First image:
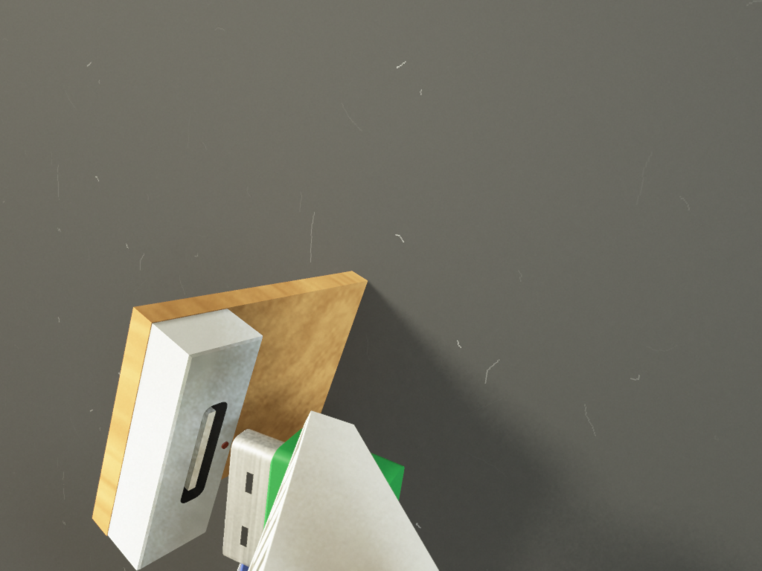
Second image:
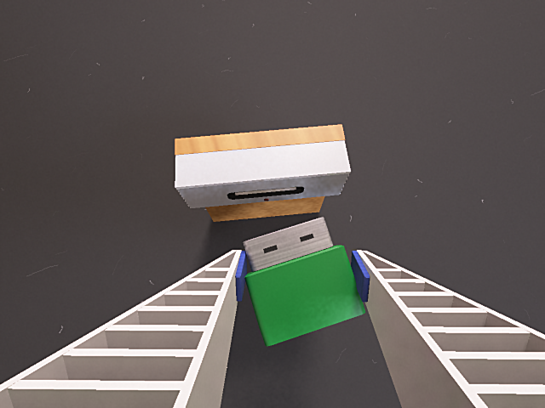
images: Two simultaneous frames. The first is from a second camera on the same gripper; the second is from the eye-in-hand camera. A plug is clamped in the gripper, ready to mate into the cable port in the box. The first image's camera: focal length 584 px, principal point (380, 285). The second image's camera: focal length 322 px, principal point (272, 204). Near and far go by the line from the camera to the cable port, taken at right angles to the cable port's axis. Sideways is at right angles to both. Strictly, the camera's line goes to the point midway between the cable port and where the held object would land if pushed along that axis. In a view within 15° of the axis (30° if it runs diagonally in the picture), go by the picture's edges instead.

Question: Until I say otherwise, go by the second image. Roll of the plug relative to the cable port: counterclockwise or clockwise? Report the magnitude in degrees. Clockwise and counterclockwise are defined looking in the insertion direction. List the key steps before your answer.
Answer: Across its leading end, its midline runs from (243, 242) to (322, 217)
Matched to the cable port, that would run from (243, 242) to (322, 217)
So it's rolled about 0°
Answer: 0 degrees
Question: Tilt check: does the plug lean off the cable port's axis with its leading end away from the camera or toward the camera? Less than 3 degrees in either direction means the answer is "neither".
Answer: toward
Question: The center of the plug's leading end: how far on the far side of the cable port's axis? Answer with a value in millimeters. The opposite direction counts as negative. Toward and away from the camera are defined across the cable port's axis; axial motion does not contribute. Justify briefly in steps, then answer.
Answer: The second image: leading end at (283, 229), cable port at (265, 193)
The first image: leading end at (236, 492), cable port at (203, 453)
Let g be the gap along the axis, d the offset away from the second image's camera, and s the offset to the right in the second image
s ≈ 5.1 mm
In the second image it looks 13.5 mm out along the axis: 0.92 g + 0.4 d - 0.01 s = 13.5
In the first image it looks 1.0 mm across the axis (down is positive): -0.78 d - 0.63 s = 1.0
Solving: g = 17.1 mm, d = -5.4 mm
Answer: -5.4
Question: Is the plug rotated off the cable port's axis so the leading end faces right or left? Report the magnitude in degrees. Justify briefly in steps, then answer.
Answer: Leading end at (283, 229)
30 mm back along its center line: (309, 313)
If it were straight, that would be at (293, 318)
The difference has a component of 18.2 px right
At about 3.01 px/mm, that's 18.2 / 3.01 = 6.0 mm
Its rear end leans asin(6.0 / 30) = 12° that way, so its leading end points left
Answer: left, 12 degrees
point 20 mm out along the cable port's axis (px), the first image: (258, 507)
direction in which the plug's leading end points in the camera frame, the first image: [-0.91, -0.23, 0.33]
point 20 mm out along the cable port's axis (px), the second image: (270, 242)
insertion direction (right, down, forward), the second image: [-0.09, -0.93, 0.37]
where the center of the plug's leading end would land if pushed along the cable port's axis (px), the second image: (278, 186)
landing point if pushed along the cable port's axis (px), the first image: (188, 445)
